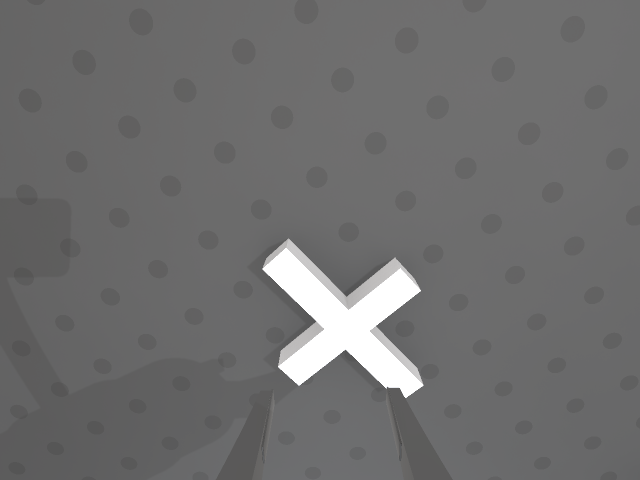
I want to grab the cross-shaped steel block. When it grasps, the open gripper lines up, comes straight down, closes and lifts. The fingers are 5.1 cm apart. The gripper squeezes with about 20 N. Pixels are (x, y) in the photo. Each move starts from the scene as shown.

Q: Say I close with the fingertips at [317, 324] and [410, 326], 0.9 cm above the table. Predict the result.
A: A finger hits the cross-shaped steel block on the way in.

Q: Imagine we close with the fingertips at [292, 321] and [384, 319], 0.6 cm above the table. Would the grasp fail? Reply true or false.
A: false

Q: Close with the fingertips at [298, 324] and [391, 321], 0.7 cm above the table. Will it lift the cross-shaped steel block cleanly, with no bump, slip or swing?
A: Yes.

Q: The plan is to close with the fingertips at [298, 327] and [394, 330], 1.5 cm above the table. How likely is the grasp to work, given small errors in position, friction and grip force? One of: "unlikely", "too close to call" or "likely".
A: too close to call

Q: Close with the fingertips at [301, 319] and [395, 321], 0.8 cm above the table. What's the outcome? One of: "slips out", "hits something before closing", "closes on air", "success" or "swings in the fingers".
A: success
